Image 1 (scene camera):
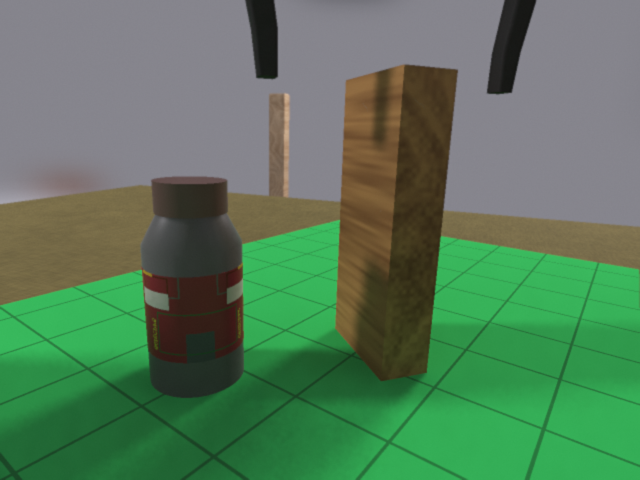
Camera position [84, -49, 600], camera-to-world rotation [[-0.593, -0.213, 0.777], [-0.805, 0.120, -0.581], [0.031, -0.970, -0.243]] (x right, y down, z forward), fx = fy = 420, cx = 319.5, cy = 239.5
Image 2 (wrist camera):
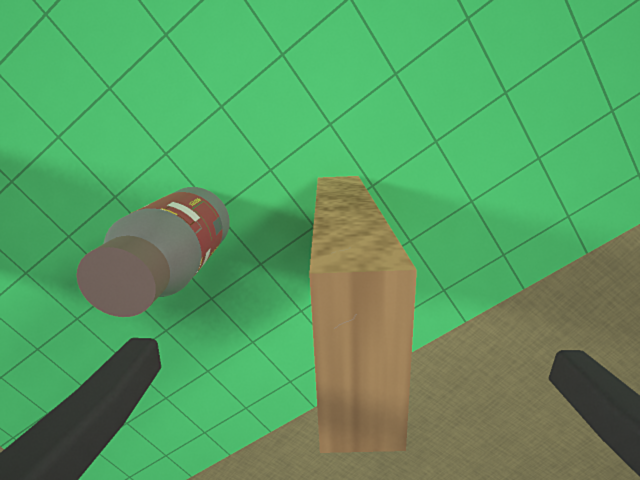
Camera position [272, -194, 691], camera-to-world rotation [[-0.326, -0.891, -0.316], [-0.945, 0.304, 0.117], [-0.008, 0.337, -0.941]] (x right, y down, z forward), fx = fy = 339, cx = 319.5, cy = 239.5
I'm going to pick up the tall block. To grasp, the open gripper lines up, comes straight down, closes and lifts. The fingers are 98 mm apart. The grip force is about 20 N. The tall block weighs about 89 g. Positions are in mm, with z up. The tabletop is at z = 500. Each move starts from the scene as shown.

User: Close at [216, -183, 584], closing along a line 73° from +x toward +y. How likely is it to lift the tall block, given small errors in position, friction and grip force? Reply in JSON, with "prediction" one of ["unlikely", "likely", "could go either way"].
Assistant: {"prediction": "likely"}

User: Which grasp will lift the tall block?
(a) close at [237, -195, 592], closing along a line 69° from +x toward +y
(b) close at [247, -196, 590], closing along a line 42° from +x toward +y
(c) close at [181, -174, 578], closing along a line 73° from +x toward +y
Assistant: (a)

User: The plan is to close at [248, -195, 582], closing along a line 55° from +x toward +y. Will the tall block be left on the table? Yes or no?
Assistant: Yes

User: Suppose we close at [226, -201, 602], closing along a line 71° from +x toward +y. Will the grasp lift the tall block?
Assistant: Yes
